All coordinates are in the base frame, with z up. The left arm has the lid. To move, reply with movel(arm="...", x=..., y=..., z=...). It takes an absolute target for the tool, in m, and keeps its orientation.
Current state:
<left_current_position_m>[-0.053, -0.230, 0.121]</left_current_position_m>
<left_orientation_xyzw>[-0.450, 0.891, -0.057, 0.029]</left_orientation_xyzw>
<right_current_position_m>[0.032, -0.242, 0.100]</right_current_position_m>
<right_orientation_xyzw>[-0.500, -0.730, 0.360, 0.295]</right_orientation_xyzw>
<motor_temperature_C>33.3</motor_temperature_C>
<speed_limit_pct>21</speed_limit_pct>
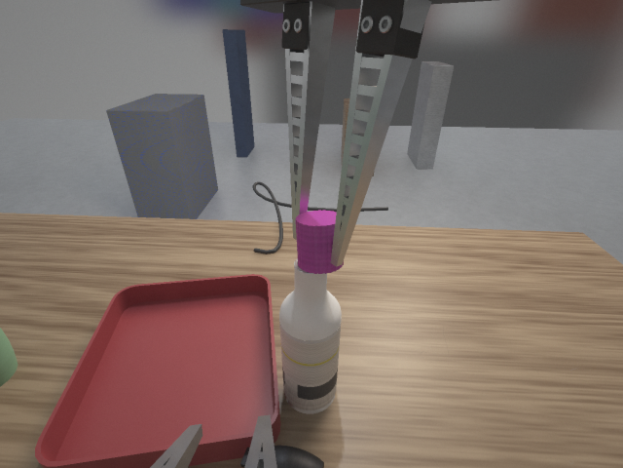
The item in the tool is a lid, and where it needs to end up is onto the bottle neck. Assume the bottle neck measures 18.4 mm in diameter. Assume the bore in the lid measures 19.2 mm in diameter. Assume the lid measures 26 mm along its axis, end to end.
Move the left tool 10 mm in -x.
movel(arm="left", x=-0.063, y=-0.230, z=0.121)

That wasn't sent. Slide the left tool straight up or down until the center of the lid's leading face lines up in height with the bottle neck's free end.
movel(arm="left", x=-0.053, y=-0.230, z=0.119)
